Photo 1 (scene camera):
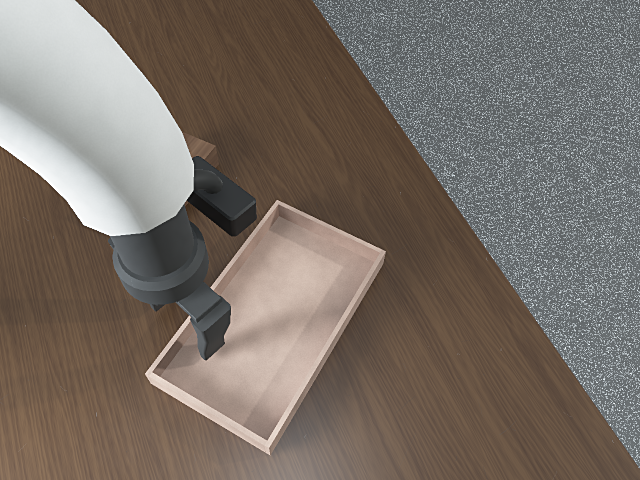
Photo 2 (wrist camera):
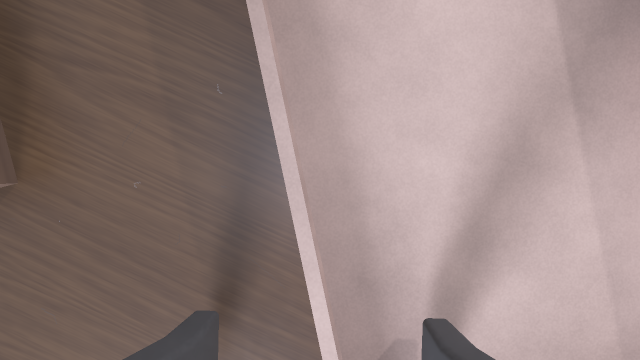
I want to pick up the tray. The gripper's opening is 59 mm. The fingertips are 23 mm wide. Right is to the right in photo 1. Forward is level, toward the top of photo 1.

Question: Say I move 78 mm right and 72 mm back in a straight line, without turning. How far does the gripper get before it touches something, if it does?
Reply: About 30 mm
